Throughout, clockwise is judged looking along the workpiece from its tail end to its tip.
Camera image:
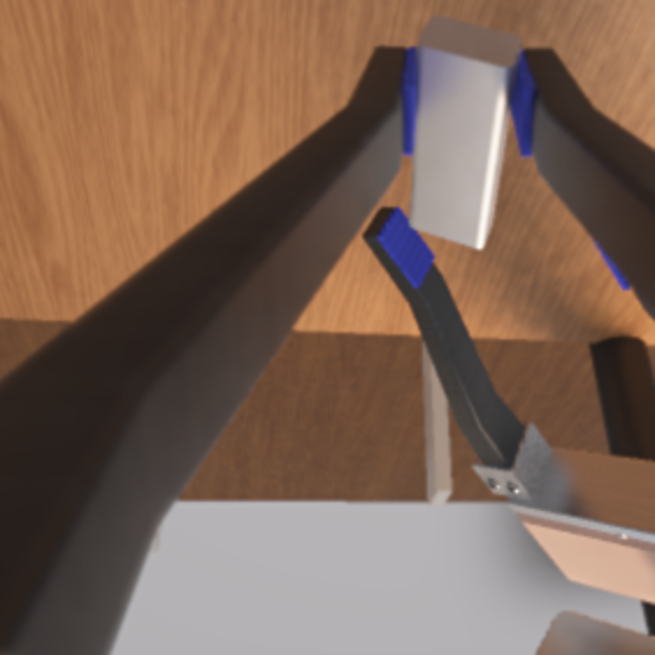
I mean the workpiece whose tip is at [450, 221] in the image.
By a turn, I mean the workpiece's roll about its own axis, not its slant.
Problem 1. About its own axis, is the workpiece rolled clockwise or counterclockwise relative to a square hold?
clockwise
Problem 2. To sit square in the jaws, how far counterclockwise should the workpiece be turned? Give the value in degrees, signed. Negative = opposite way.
+18.3
